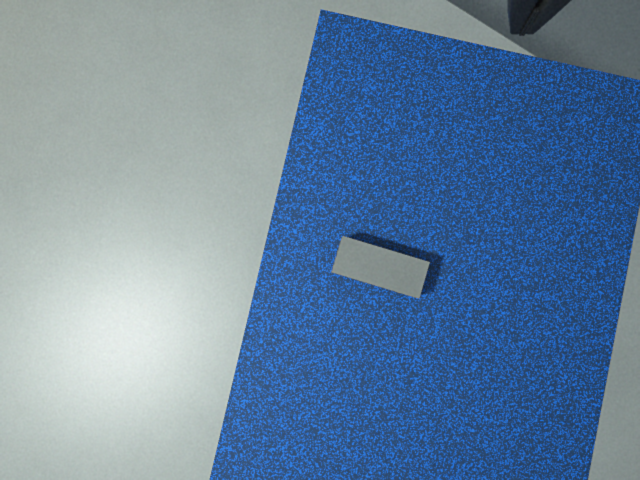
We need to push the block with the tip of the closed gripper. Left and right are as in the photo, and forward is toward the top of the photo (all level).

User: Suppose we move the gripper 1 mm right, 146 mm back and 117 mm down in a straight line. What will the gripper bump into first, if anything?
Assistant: Nothing
